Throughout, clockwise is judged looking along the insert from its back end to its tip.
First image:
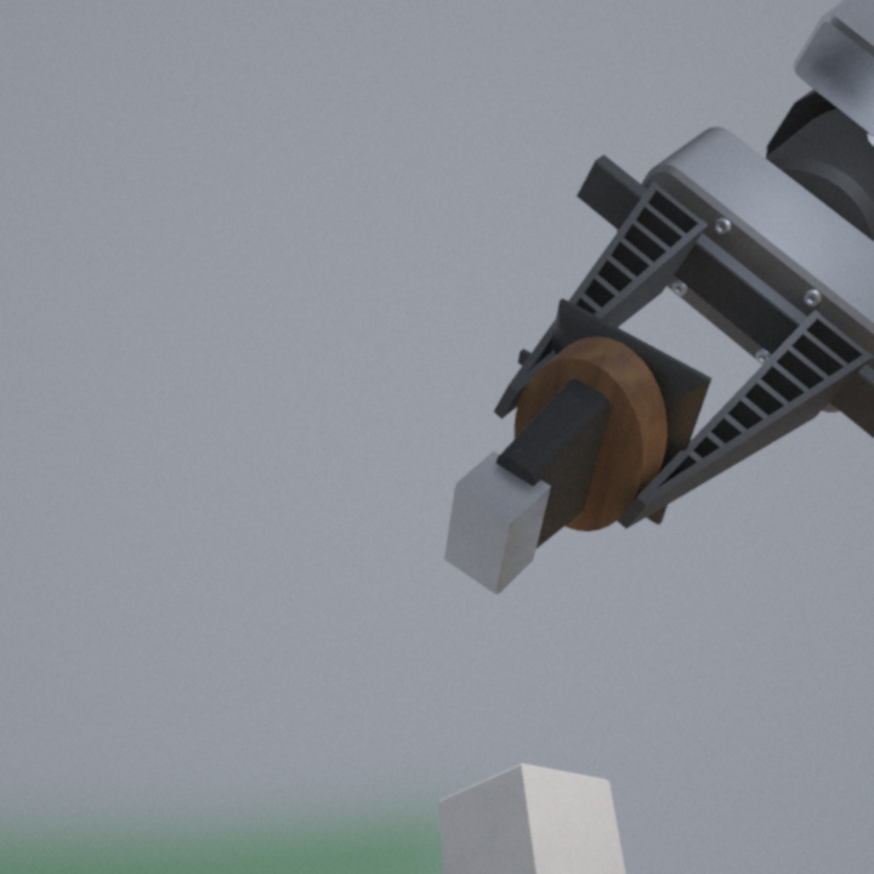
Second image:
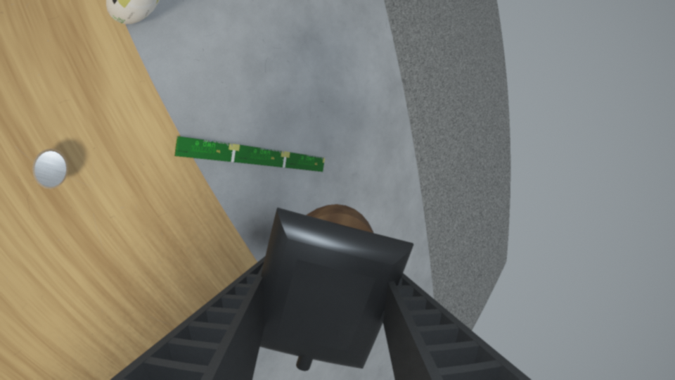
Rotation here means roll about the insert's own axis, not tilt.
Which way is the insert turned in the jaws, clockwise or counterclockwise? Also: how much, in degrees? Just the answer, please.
15° clockwise

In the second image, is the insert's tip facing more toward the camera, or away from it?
Away

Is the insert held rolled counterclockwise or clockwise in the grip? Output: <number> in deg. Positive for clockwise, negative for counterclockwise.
15
